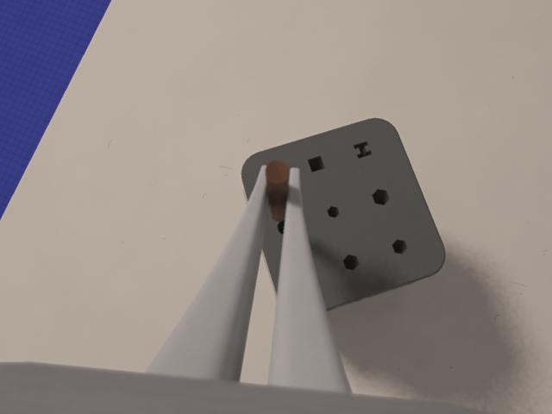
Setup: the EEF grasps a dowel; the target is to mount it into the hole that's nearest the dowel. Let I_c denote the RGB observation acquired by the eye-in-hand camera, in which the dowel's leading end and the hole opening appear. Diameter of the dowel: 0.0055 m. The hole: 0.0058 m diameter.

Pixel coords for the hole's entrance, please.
(285, 227)
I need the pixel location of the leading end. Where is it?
(278, 213)
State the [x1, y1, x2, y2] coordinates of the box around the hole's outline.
[277, 219, 292, 234]
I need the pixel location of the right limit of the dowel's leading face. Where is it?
(286, 213)
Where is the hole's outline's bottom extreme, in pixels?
(285, 234)
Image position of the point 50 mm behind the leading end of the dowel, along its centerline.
(277, 174)
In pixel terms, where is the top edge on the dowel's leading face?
(278, 205)
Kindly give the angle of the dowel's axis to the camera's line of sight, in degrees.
10 degrees
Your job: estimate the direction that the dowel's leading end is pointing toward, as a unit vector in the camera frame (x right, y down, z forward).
[0.01, 0.19, 0.98]
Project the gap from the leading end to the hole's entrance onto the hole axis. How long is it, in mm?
Unclear from nearly end-on: about 2 to 21 mm. A look from the side would settle it.
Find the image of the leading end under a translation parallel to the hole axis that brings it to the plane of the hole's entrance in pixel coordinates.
(279, 223)
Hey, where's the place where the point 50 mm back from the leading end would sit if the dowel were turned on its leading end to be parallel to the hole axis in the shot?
(277, 165)
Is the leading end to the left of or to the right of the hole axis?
left
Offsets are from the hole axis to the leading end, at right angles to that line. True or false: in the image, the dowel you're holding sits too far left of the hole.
True
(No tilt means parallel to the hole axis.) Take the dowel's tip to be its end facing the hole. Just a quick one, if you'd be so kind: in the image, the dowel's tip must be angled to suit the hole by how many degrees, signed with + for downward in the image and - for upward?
+3°
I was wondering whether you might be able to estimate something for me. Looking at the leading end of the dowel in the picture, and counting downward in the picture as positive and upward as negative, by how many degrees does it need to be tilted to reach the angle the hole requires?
+3°
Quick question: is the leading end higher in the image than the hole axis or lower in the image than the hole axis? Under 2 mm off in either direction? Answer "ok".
ok
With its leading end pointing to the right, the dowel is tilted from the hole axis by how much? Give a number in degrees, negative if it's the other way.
0
